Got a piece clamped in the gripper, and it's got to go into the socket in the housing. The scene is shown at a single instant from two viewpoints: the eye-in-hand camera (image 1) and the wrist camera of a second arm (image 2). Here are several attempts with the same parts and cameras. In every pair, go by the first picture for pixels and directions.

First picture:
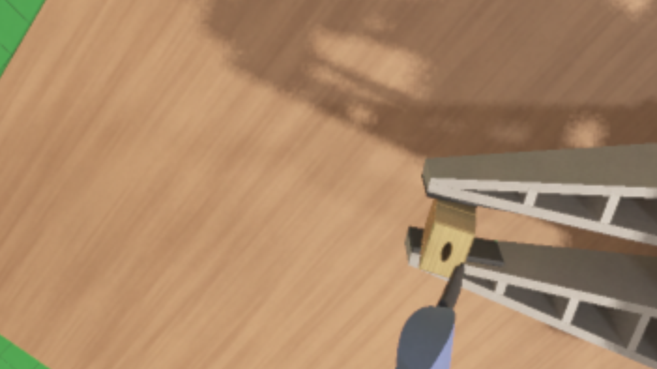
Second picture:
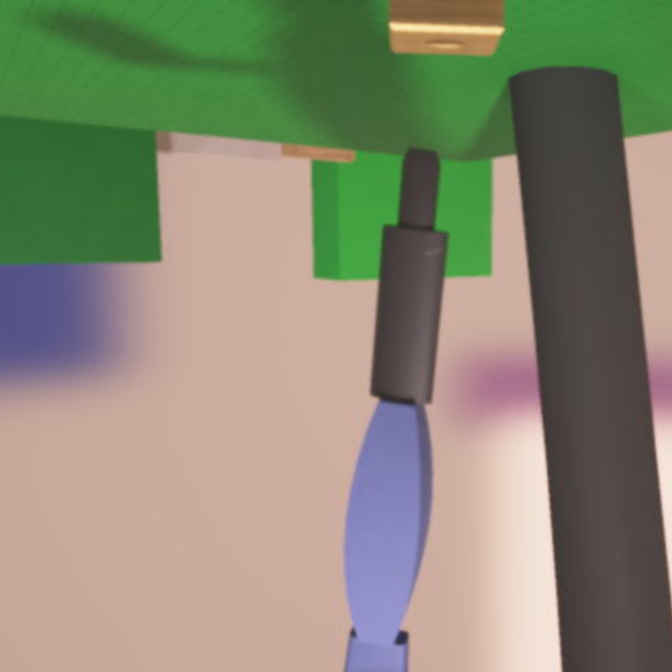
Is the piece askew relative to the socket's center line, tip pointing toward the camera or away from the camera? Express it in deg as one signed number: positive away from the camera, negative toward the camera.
8
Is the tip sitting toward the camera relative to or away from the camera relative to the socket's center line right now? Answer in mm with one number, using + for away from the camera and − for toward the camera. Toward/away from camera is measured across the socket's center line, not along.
-1.7
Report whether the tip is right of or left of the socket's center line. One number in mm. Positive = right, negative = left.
3.4
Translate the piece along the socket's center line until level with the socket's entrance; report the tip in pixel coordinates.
(463, 245)
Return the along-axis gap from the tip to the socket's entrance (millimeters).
11.1 mm

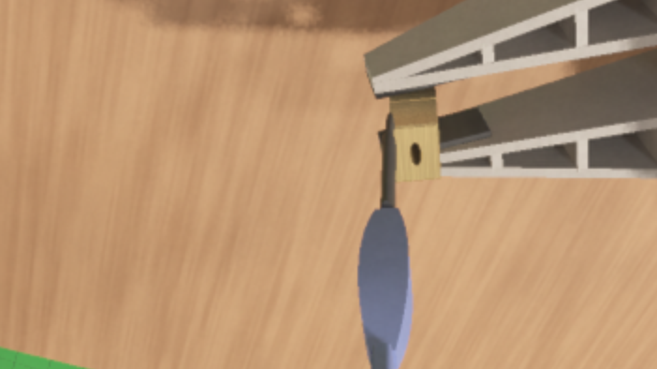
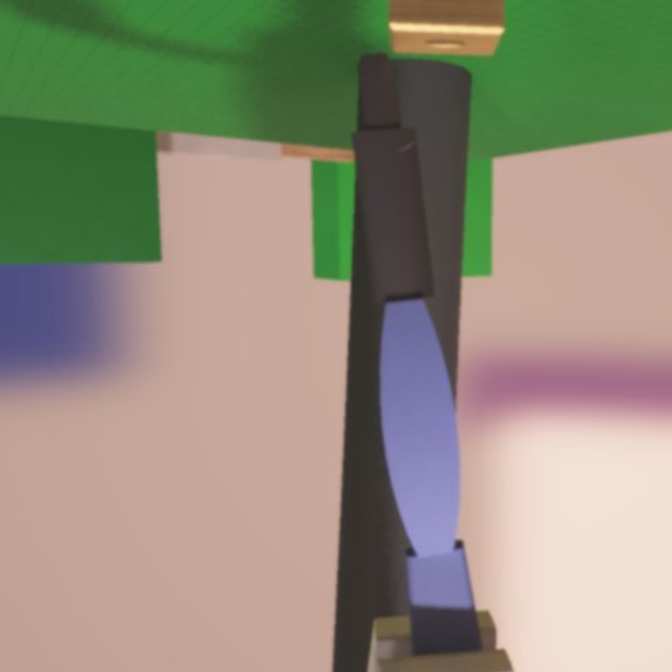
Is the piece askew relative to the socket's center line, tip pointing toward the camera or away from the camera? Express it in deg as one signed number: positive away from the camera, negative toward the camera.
-6
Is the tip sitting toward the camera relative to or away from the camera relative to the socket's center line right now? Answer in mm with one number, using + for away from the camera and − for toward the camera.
-7.1
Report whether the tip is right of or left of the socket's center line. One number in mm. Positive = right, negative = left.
-4.4
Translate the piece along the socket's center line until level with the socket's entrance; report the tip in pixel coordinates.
(390, 118)
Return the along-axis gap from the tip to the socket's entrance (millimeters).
0.3 mm
